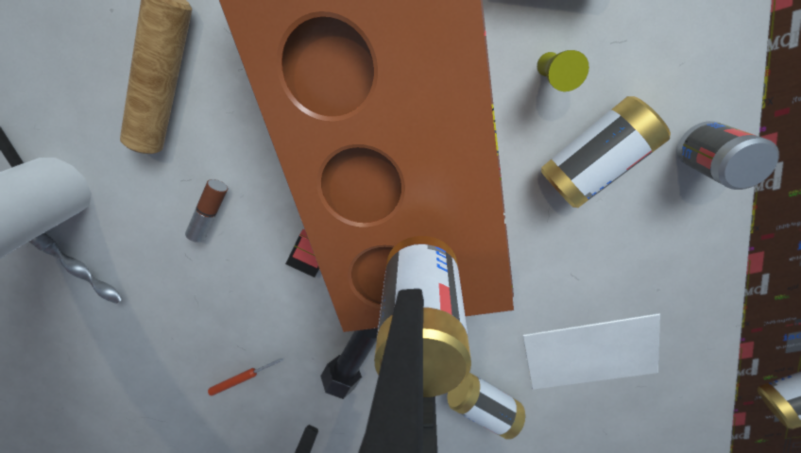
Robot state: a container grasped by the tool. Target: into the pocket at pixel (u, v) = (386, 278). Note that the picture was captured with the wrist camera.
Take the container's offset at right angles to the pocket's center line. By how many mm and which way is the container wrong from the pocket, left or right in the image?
17.6 mm right
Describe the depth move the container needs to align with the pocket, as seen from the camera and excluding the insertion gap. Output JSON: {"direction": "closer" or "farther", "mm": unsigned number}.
{"direction": "farther", "mm": 21.4}
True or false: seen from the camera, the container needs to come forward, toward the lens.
False
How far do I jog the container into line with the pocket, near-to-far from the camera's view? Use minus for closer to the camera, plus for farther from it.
+21.4 mm
